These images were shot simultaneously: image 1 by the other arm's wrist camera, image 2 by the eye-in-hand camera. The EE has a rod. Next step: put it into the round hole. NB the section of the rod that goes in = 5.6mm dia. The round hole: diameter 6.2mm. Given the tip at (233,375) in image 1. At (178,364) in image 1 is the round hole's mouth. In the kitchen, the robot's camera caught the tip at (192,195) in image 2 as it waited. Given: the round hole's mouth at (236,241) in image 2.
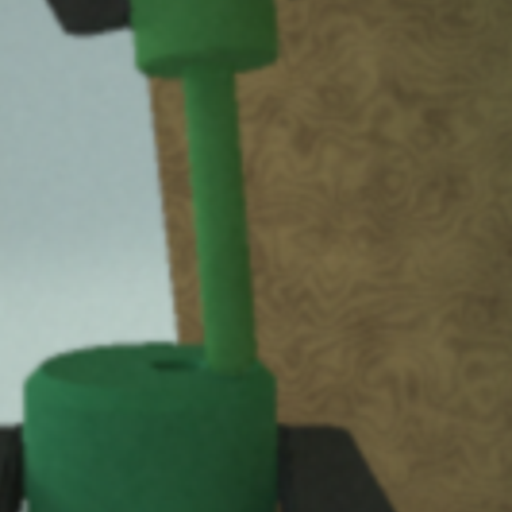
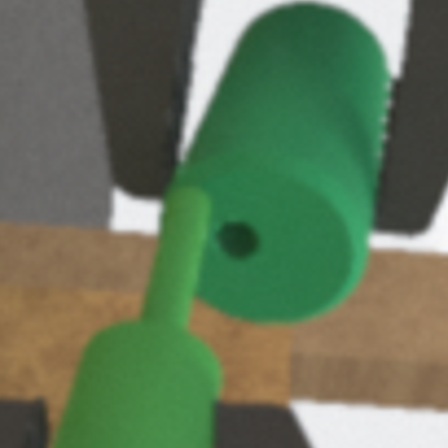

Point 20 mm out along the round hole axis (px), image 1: (177,189)
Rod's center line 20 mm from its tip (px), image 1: (218,189)
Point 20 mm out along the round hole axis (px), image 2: (206,334)
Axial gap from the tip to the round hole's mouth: 0.2 mm
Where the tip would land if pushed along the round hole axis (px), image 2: (192,194)
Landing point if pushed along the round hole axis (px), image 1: (233,377)
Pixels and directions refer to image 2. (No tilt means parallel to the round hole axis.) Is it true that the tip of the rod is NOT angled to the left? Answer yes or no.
no
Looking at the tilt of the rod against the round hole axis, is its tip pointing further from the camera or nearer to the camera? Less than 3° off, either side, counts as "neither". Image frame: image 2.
neither
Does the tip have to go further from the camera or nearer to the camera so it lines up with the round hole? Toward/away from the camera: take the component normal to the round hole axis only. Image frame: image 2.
Further
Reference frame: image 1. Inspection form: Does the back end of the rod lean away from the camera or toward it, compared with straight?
The back end leans 3° away from the camera.
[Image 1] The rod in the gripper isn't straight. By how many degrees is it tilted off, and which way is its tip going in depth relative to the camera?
3°, tip toward the camera
